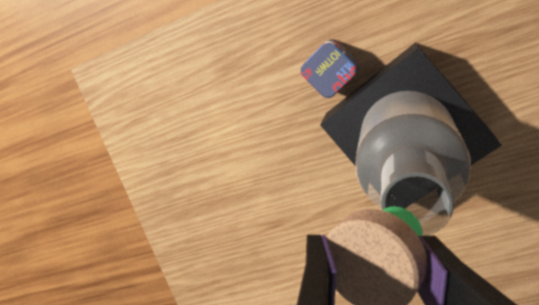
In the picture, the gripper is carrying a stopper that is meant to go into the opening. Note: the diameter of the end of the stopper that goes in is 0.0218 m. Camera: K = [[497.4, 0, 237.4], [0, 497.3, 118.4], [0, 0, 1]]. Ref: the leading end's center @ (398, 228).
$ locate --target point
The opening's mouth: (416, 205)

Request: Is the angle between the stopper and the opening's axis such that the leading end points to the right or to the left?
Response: Right
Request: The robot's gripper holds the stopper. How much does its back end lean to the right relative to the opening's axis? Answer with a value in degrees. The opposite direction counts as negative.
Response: -18
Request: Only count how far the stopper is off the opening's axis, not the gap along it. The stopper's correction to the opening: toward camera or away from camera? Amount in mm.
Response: Toward camera, 4 mm.
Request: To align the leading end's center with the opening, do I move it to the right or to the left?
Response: Right
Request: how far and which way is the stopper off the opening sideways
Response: 7 mm left
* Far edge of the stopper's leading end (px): (400, 250)
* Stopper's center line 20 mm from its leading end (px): (379, 252)
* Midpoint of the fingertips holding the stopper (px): (369, 260)
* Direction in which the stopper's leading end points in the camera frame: [0.57, -0.21, 0.80]
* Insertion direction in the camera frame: [0.28, -0.24, 0.93]
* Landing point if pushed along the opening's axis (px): (397, 215)
